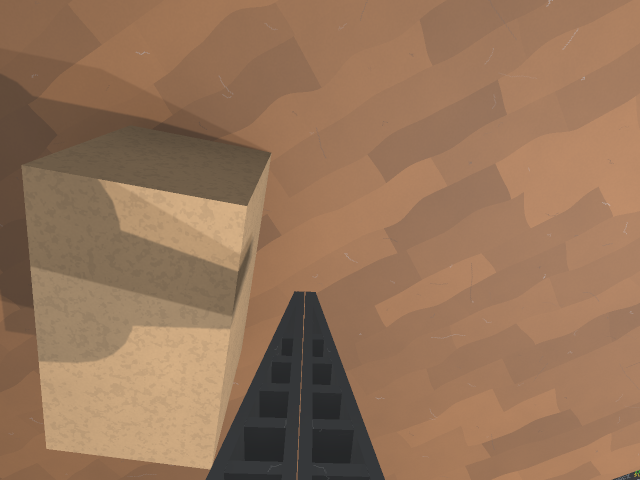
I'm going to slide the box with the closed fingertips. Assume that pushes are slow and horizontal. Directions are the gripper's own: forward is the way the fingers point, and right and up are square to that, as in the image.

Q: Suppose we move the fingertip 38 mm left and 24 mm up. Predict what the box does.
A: It slides, and turns counterclockwise by about 20° (seen from above).

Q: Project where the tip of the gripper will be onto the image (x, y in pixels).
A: [176, 229]

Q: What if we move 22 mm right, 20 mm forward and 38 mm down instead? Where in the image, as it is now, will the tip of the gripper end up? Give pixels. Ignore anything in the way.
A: [357, 363]

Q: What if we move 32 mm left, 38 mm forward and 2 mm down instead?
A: [226, 254]

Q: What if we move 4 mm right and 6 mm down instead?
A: [316, 322]

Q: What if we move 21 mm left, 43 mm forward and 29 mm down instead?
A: [255, 306]
